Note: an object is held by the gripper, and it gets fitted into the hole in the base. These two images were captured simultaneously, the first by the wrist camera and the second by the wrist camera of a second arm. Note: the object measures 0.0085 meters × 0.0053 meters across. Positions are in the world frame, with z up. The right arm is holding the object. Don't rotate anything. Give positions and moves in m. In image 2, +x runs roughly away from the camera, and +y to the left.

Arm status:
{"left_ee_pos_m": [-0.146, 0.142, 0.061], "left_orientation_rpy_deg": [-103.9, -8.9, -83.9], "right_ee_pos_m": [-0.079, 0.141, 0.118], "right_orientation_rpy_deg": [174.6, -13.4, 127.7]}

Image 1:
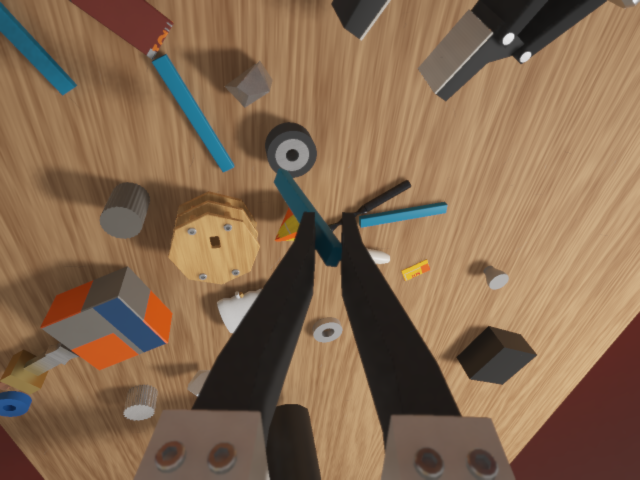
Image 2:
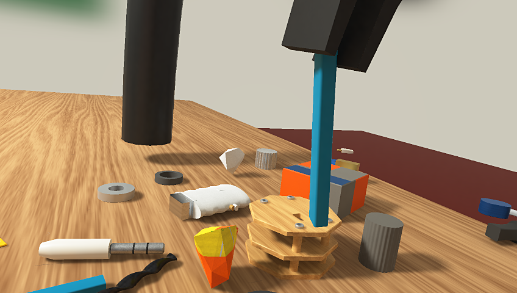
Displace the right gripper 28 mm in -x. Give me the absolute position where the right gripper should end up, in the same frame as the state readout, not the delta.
[-0.107, 0.141, 0.118]
